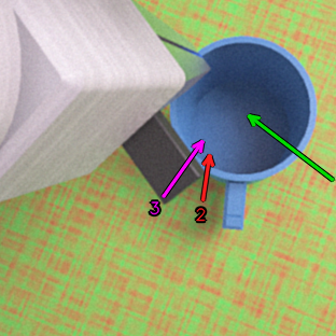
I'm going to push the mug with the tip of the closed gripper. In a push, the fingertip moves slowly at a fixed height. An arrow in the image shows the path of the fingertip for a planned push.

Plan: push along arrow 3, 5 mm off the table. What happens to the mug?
It slides, and turns clockwise by about 10° (seen from above).
